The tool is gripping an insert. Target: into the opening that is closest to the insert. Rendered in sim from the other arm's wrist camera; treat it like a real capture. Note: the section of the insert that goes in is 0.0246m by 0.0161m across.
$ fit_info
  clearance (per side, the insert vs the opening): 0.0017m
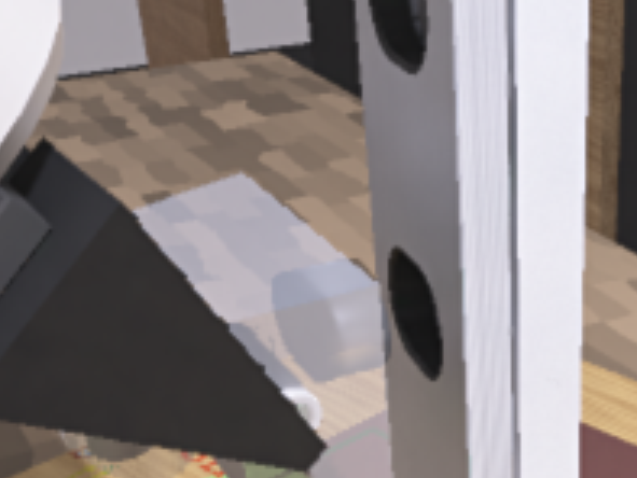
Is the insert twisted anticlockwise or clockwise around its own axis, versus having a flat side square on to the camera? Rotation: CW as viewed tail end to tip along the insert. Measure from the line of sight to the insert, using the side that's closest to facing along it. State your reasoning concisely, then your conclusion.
Across its tip, its midline runs from [359, 271] to [365, 351]
Square to the camera, that would run from [351, 269] to [373, 354]
So it's rolled about 27° clockwise
So: clockwise
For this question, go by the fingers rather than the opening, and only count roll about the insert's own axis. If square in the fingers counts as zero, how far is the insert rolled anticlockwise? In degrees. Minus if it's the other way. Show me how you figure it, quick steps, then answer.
Across its tip, its midline runs from [359, 271] to [365, 351]
Square in the fingers, that would run from [359, 271] to [365, 351]
So it's rolled about 0°
So: 0
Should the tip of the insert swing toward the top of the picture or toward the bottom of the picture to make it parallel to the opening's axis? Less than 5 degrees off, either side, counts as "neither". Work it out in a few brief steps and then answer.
Tip at [362, 312]
20 mm back along its center line: [254, 338]
If it were straight, that would be at [250, 332]
The difference has a component of 6.2 px toward the bottom of the picture
At about 5.94 px/mm, that's 6.2 / 5.94 = 1.0 mm
Its tail end leans asin(1.0 / 20) = 3° that way, so its tip points toward the top of the picture
So: neither
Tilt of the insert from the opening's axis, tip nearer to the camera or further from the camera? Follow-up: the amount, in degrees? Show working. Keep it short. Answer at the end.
If it were straight, the insert would be seen about 76° from end-on
It's seen about 69° from end-on
Its tail end leans 76 - 69 = 7° nearer to the camera, so its tip points further from the camera
So: further, 7 degrees
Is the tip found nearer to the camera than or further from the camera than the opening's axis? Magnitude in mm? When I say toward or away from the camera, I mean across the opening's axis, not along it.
nearer, 3.1 mm
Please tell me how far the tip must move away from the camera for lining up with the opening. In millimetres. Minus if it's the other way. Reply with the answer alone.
3.1
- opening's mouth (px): [414, 313]
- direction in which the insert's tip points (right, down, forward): [0.86, -0.28, 0.43]
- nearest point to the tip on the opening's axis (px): [360, 323]
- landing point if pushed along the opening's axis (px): [416, 302]
